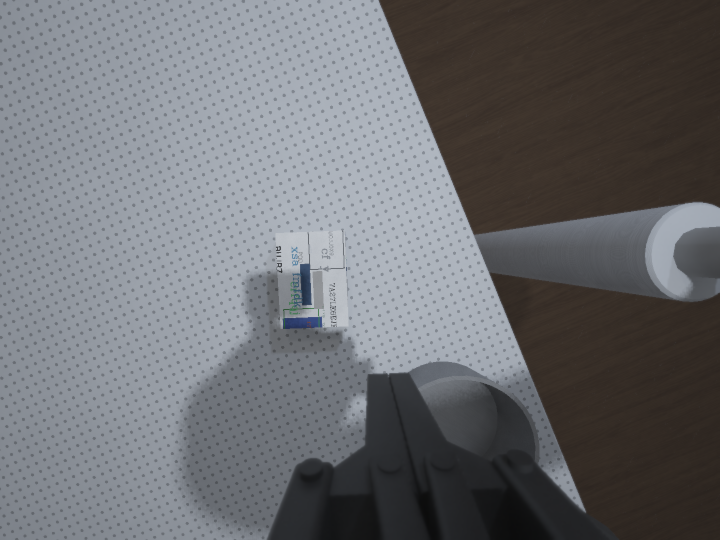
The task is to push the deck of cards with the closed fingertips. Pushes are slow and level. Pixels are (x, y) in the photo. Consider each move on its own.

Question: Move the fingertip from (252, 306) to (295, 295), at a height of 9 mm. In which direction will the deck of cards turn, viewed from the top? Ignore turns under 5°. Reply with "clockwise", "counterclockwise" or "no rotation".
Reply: counterclockwise

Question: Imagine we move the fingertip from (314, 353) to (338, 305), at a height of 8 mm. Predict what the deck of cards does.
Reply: It slides, and turns counterclockwise by about 20° (seen from above).

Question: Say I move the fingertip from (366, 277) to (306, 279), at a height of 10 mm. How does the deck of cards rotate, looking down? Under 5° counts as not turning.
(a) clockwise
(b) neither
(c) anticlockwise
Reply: b

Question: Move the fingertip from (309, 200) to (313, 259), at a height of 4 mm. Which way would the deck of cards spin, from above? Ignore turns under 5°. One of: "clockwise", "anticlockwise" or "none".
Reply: none

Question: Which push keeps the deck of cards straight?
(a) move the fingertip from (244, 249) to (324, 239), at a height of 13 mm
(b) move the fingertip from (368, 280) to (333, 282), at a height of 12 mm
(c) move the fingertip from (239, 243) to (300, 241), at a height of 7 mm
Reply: (b)

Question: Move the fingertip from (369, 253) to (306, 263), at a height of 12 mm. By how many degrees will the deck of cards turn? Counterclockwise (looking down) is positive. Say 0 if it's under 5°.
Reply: 24

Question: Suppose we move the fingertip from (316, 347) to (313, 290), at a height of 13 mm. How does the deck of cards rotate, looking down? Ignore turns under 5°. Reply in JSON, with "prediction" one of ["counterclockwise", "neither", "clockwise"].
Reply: {"prediction": "neither"}

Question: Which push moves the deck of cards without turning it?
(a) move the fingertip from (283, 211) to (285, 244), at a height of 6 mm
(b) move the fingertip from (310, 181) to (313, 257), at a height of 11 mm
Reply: (b)

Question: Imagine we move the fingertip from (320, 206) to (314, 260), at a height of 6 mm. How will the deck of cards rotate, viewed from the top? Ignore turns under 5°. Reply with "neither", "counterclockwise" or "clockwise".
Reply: neither

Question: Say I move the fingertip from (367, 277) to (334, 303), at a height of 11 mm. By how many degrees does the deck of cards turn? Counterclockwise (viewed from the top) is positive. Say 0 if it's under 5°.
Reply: -23

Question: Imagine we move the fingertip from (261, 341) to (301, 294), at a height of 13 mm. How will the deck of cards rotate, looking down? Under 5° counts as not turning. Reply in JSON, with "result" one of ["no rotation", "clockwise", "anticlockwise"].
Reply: {"result": "anticlockwise"}

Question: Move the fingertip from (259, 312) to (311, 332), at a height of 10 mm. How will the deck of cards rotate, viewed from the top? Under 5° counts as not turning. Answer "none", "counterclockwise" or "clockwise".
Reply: counterclockwise
